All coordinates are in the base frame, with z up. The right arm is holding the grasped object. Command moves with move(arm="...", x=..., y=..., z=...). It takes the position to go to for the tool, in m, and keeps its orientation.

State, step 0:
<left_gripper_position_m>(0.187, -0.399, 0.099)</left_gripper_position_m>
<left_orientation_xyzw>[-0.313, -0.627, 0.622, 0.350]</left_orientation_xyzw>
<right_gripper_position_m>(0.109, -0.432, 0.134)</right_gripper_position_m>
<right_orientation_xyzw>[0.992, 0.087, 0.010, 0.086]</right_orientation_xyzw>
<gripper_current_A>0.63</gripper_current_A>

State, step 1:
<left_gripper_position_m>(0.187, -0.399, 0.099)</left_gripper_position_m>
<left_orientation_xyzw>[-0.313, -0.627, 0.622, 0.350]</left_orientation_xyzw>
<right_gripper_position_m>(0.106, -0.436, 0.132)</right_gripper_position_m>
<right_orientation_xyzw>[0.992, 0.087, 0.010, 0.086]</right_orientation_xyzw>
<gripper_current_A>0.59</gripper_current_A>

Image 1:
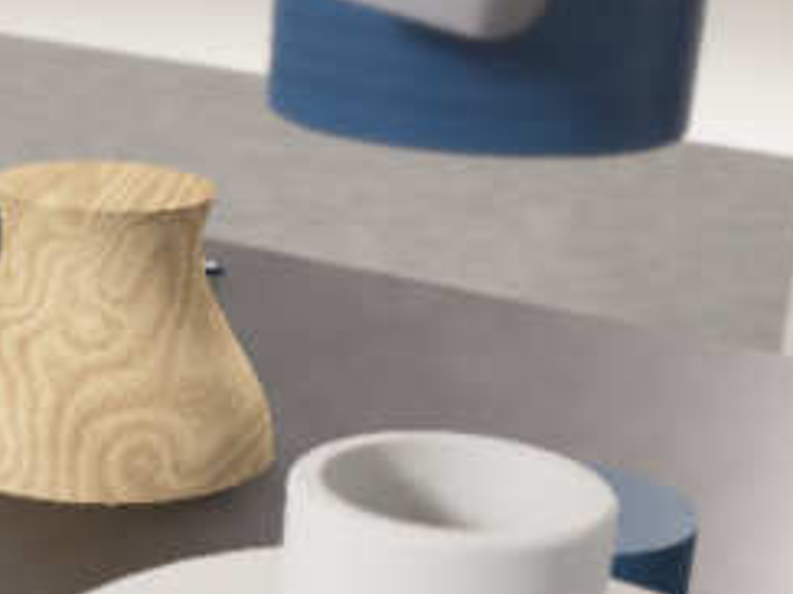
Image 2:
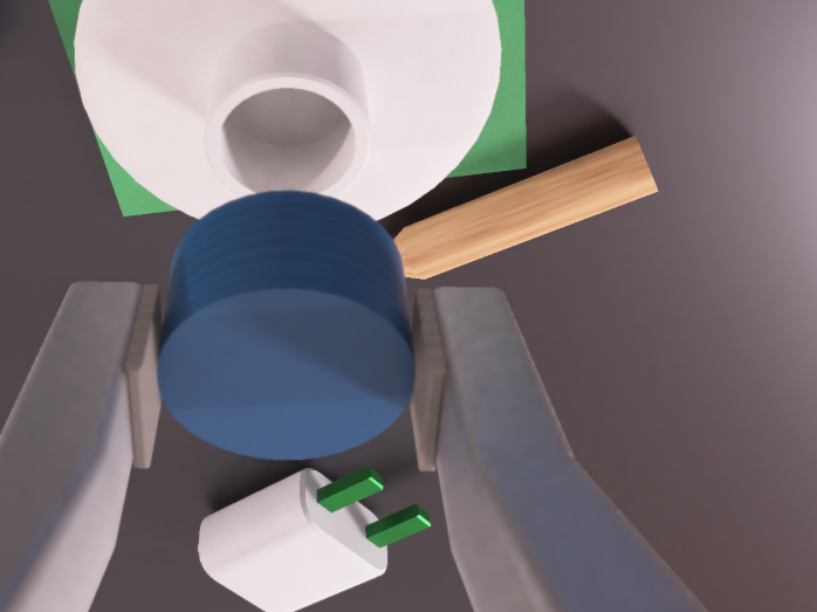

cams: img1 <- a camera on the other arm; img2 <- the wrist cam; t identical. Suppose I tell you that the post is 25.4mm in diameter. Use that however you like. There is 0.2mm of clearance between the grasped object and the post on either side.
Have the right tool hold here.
move(arm="right", x=0.106, y=-0.436, z=0.132)

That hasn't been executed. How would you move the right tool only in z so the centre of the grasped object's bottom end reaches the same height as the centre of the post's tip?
move(arm="right", x=0.106, y=-0.436, z=0.104)
